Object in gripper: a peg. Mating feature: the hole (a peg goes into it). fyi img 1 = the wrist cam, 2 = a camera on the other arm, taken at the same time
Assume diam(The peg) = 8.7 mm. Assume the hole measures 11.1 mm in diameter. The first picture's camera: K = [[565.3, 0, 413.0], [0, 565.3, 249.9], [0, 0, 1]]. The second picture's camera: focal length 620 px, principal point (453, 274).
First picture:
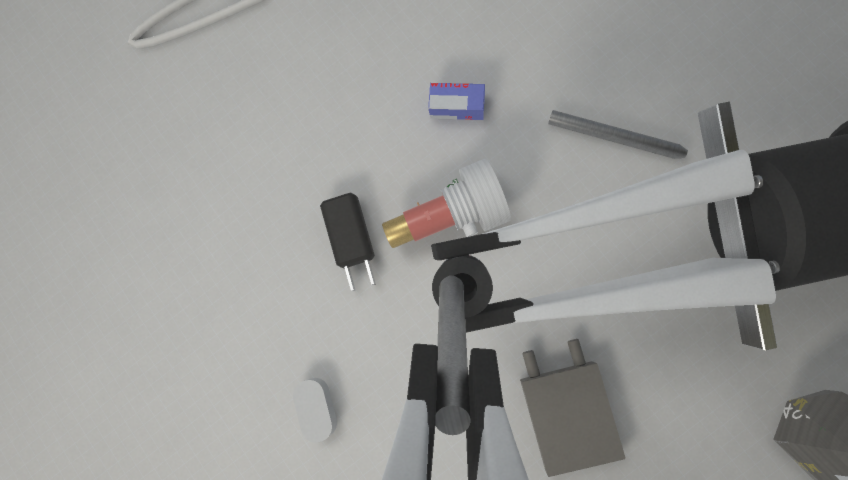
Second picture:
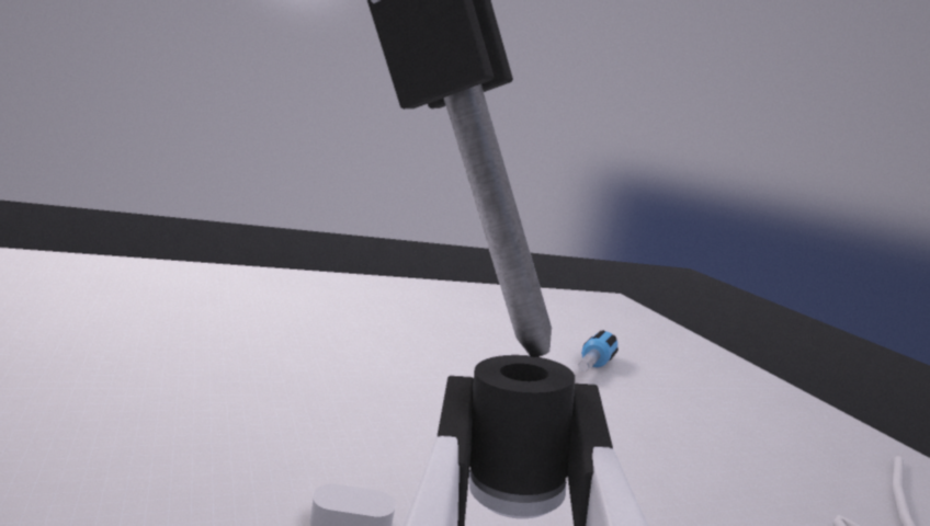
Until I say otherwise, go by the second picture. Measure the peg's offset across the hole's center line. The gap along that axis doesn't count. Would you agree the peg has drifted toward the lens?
No
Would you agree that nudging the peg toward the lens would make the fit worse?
No
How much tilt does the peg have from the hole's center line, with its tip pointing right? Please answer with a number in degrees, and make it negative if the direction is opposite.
19.4
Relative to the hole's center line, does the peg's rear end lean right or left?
left
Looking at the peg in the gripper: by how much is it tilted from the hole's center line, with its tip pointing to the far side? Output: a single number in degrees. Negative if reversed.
-1.0
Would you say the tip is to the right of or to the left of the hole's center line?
right
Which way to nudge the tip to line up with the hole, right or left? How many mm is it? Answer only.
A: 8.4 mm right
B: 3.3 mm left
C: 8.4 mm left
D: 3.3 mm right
B
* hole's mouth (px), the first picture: (462, 287)
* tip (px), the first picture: (451, 281)
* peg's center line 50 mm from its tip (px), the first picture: (451, 352)
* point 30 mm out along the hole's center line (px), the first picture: (461, 297)
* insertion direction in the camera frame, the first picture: [0.09, -0.04, 0.99]
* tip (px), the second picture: (539, 353)
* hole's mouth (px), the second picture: (524, 372)
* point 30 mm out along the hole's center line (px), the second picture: (532, 242)
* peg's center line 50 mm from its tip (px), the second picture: (477, 142)
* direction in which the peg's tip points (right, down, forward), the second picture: [0.29, 0.94, 0.15]
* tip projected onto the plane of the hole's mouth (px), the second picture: (538, 367)
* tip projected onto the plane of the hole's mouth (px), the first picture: (451, 280)
